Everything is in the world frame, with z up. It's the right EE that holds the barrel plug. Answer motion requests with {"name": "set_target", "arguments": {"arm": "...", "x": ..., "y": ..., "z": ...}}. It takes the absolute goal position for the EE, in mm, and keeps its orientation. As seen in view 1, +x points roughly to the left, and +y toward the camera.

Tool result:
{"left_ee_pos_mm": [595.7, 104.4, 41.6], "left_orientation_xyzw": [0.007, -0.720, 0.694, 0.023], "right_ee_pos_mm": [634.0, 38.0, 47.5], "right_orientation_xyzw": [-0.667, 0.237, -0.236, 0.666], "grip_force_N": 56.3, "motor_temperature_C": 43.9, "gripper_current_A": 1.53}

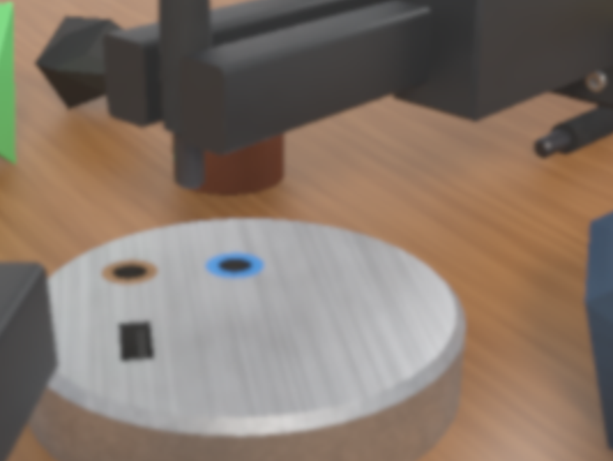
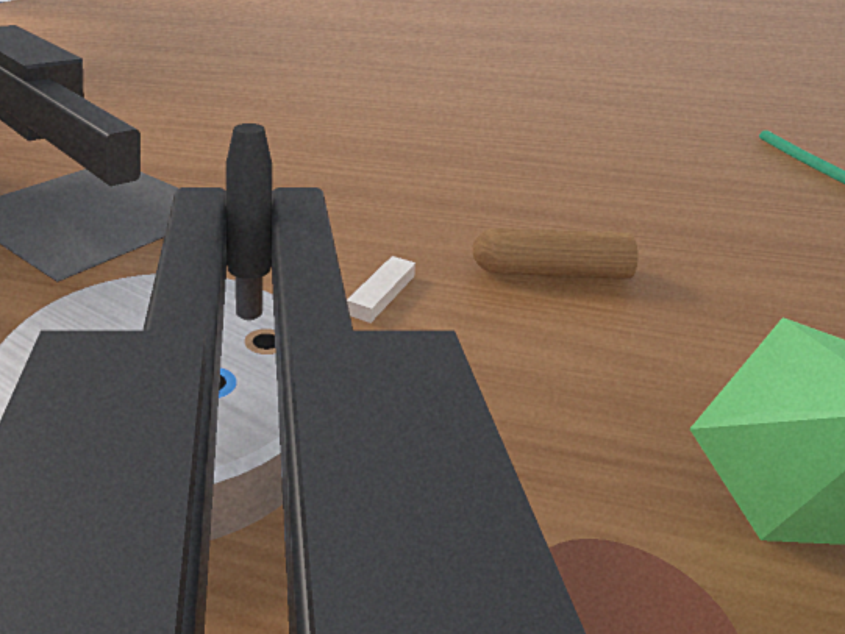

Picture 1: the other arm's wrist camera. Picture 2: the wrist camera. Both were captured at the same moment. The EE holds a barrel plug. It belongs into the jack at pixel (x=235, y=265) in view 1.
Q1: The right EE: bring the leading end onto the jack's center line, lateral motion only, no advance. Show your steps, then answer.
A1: Now at [634.0, 38.0, 47.5]
Move by [-8.0, 2.6, 0.0]
x: 634.0 - 8.0 = 626.0
y: 38.0 + 2.6 = 40.6
z: 47.5 + 0.0 = 47.5
Answer: {"name": "set_target", "arguments": {"arm": "right", "x": 626.0, "y": 40.6, "z": 47.5}}
